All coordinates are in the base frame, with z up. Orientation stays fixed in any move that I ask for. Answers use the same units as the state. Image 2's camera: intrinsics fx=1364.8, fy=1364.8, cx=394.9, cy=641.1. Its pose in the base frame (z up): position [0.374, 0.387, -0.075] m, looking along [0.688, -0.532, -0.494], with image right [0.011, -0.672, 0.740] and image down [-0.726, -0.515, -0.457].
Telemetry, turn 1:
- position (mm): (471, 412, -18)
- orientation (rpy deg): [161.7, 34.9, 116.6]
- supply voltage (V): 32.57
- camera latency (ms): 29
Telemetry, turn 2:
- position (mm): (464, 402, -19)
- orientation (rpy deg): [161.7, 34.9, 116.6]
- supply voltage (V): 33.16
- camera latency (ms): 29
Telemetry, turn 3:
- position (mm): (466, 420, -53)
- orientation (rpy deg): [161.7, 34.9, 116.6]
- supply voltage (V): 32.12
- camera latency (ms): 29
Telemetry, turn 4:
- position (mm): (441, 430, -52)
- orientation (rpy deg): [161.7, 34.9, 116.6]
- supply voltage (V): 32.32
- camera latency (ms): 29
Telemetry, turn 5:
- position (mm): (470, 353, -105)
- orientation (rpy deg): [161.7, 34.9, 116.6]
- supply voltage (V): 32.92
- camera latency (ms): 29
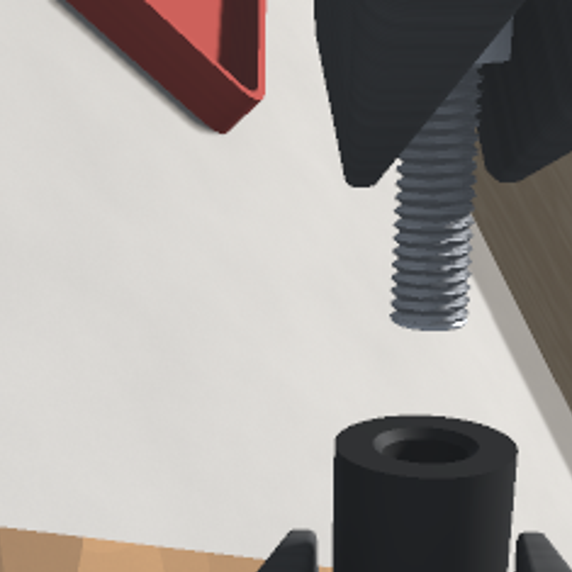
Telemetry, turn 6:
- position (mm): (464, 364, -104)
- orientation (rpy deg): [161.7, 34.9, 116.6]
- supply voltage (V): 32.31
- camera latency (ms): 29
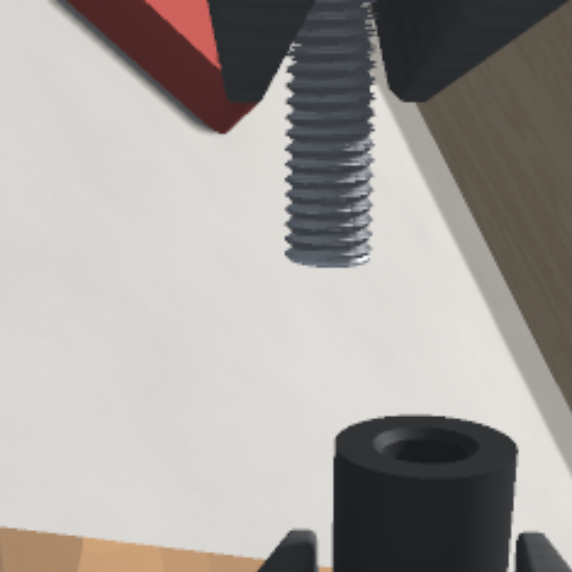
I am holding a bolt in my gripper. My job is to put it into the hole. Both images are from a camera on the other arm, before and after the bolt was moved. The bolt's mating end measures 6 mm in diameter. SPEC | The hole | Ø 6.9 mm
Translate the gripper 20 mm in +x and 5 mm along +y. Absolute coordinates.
(484, 369, -104)
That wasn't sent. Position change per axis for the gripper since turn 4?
(23, -66, -52)
